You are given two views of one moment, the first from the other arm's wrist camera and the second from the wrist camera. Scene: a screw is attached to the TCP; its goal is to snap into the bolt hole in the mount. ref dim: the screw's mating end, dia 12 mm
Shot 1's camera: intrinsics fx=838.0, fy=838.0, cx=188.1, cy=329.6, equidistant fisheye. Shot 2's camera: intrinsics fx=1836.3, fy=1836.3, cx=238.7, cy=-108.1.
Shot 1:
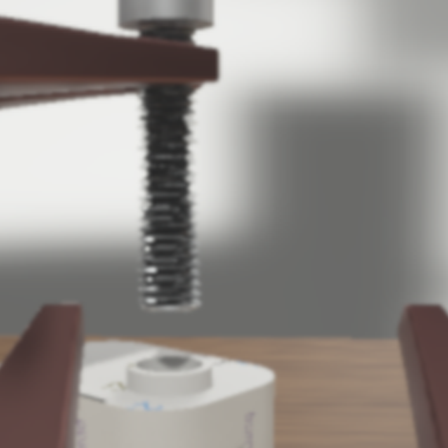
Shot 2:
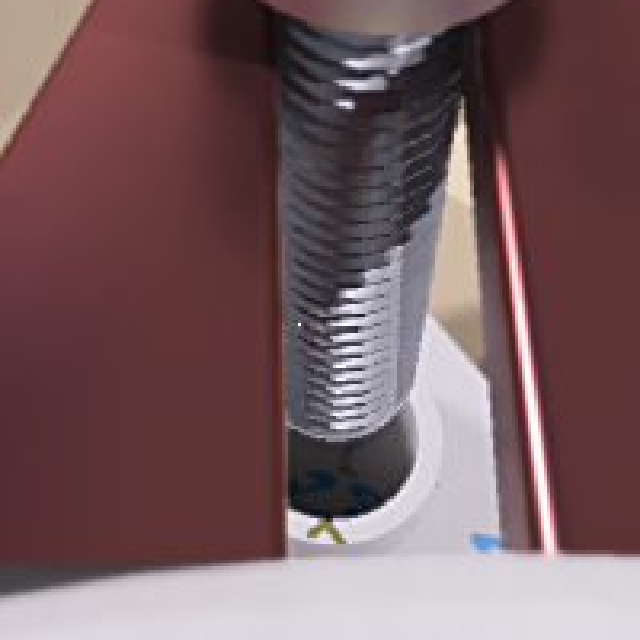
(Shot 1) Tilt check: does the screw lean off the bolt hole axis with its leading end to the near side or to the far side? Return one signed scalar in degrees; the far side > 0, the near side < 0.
0.0
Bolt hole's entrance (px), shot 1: (169, 364)
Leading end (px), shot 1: (169, 306)
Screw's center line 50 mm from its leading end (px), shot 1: (166, 45)
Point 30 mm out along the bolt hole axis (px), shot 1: (167, 209)
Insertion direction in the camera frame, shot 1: [0.01, 0.98, 0.20]
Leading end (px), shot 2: (333, 364)
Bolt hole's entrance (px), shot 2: (331, 434)
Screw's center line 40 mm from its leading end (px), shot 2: (362, 43)
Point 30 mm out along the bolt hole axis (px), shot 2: (349, 239)
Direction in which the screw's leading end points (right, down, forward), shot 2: [0.00, 0.64, 0.77]
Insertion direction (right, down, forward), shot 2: [0.00, 0.64, 0.77]
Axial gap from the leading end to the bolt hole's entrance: 11.3 mm
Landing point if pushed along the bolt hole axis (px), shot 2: (327, 430)
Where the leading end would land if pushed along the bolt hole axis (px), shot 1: (170, 363)
